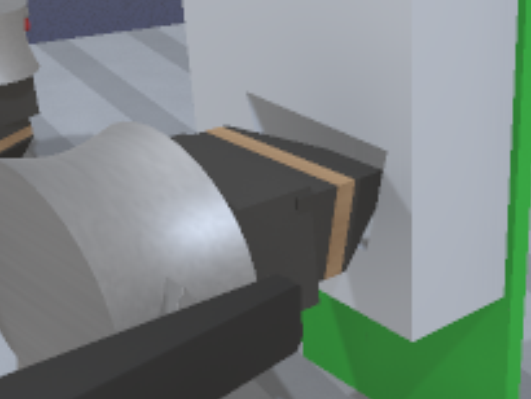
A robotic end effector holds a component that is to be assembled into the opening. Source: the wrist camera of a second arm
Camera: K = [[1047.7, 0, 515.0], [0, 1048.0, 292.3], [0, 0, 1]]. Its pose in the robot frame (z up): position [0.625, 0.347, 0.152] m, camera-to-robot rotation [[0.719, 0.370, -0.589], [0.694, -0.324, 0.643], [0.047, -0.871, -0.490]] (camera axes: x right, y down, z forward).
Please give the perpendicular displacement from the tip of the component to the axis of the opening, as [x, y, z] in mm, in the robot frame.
[-12.1, -0.4, -3.0]

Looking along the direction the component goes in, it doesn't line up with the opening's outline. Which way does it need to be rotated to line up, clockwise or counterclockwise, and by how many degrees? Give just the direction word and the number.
clockwise 2

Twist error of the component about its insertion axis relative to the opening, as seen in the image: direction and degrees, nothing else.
counterclockwise 2°

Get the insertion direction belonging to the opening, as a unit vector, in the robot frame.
[-0.03, 1.00, 0.00]

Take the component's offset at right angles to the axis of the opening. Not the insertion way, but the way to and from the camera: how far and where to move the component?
12.0 mm farther from the camera

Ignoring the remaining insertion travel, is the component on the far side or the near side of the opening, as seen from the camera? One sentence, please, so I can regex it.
It is on the near side.

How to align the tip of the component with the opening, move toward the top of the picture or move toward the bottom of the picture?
up

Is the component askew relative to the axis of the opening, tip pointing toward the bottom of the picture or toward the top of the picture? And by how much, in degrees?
0 degrees

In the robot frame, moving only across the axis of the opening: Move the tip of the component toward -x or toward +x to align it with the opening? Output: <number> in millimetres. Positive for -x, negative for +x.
12.1

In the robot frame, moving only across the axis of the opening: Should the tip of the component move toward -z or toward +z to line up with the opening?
-z
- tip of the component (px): [355, 179]
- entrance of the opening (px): [315, 174]
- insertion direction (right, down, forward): [0.67, -0.34, 0.66]
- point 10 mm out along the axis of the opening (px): [271, 188]
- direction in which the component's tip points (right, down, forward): [0.67, -0.34, 0.66]
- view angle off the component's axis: 54 degrees
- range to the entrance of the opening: 20.4 cm

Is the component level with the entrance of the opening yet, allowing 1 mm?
yes
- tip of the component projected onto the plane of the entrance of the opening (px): [356, 179]
